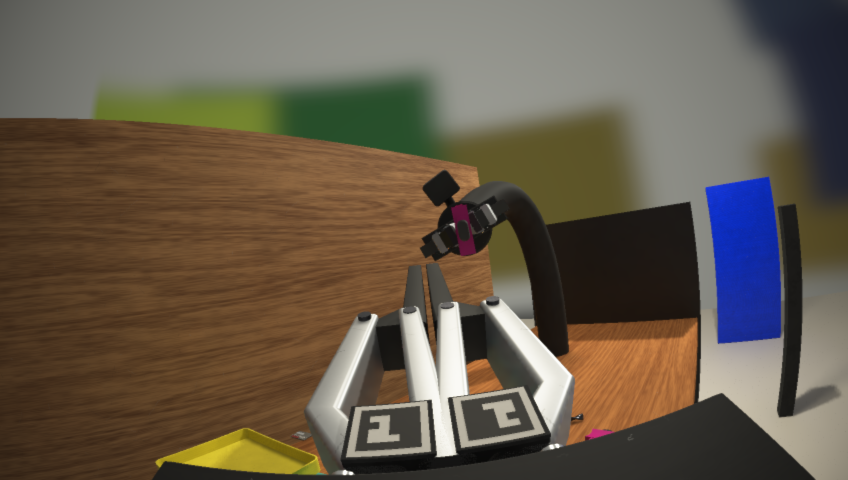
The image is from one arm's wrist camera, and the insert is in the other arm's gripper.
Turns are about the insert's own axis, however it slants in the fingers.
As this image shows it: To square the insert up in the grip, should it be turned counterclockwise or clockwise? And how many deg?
counterclockwise, 19°
